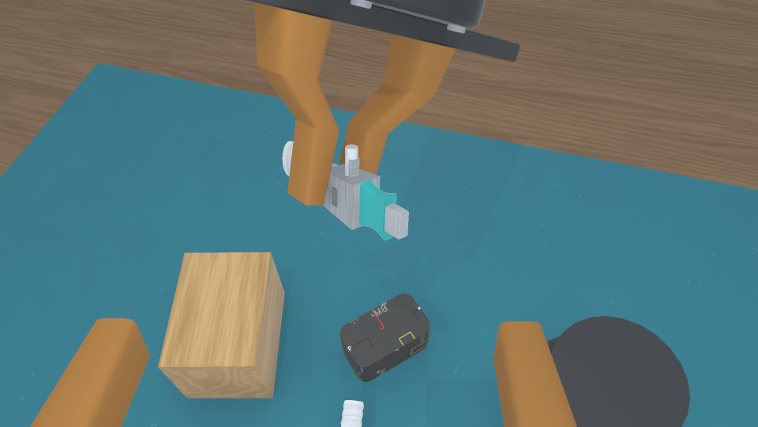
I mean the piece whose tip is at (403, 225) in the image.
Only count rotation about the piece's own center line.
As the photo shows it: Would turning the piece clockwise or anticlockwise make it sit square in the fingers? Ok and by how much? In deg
15.1° clockwise
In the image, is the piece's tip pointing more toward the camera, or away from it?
toward
